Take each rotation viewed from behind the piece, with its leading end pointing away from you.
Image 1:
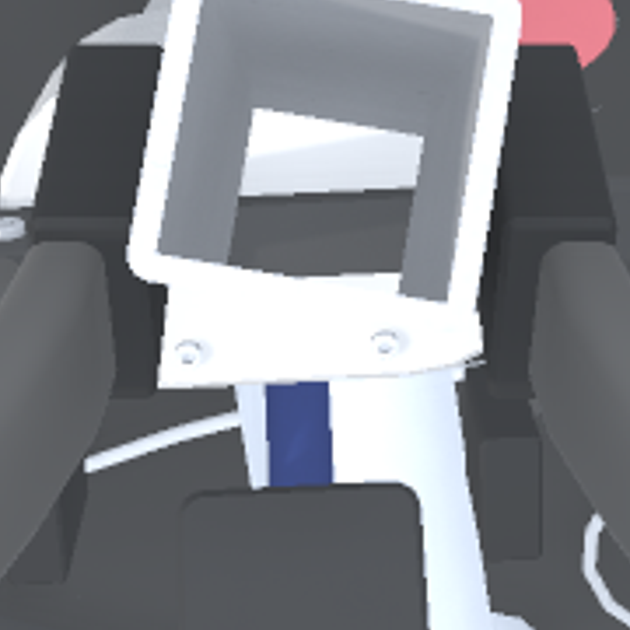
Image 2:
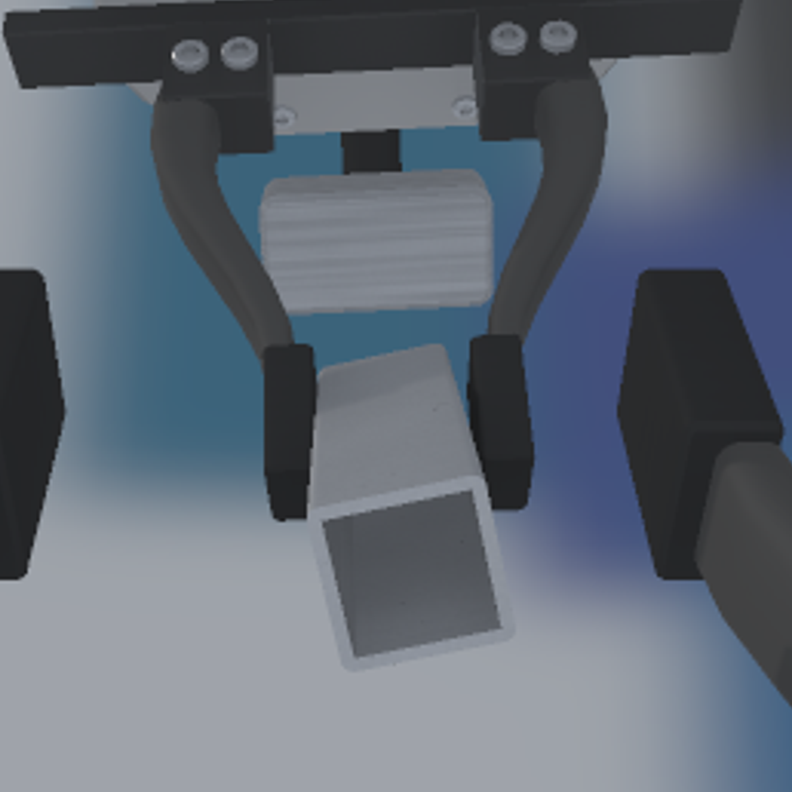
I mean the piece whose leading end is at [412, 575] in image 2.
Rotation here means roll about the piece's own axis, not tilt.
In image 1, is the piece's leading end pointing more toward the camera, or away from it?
away
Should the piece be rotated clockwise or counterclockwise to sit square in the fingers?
counterclockwise
